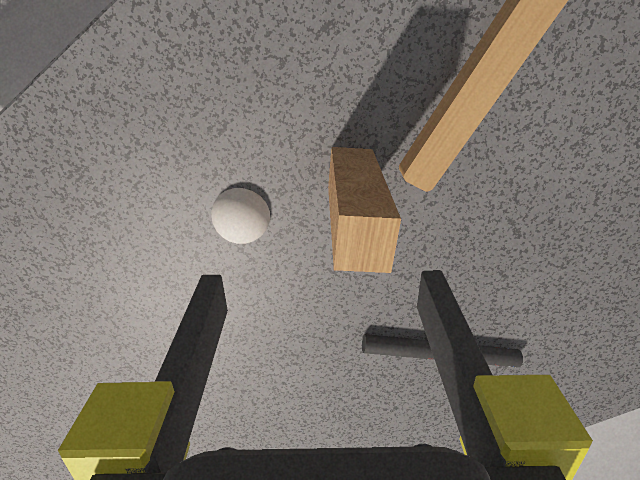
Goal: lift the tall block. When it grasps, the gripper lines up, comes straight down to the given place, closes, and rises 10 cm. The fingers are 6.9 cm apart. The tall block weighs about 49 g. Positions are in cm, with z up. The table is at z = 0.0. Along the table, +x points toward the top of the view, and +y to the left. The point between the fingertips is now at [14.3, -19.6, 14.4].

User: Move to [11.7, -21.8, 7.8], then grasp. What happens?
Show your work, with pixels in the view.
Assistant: Open fingertips: [298, 253] and [426, 251]
Their height above the table: 7.8 cm
Way in: clear.
The fingers overlap it by 2.4 cm from their tips.
Width at the pads: 2.7 cm
Once gripped, the pads press on it head-on.
Weight: about 49 g
Center of mass: [356, 199], 1.4 cm horizontally from the middle of where it's gripped
The pads can hold that.
Answer: It's held firmly, and lifts cleanly.

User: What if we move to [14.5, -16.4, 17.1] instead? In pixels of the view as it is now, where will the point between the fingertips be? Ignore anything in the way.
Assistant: [216, 338]

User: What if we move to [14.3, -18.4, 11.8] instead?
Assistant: [294, 252]

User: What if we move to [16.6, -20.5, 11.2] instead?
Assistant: [345, 194]

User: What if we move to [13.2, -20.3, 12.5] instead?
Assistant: [339, 281]
